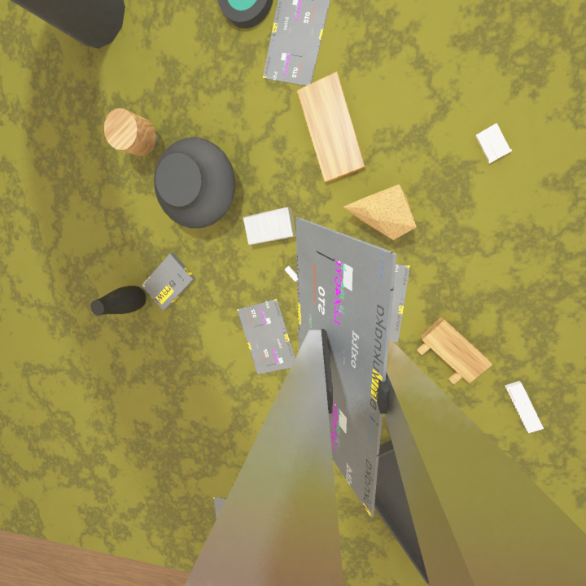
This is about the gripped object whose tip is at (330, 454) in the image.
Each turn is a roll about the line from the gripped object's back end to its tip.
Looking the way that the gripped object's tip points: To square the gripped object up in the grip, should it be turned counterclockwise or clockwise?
clockwise
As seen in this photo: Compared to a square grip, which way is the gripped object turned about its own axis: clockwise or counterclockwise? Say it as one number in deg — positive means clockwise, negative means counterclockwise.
-25
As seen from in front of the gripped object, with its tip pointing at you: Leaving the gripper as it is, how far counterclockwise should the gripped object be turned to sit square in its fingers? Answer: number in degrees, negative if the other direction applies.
25
